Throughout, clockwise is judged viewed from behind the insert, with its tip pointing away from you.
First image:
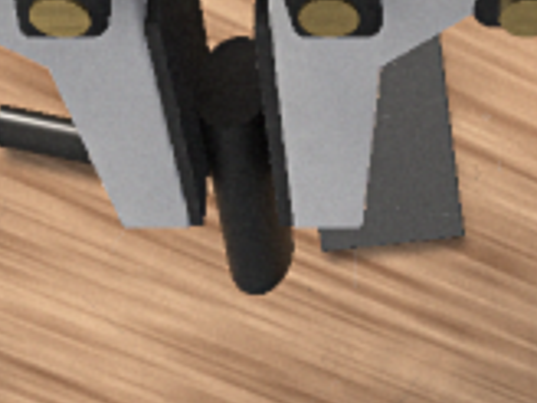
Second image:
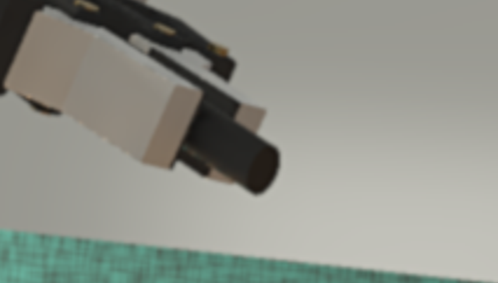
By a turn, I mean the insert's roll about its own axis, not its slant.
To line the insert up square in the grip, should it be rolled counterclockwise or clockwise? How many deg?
counterclockwise, 8°

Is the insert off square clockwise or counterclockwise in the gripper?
clockwise
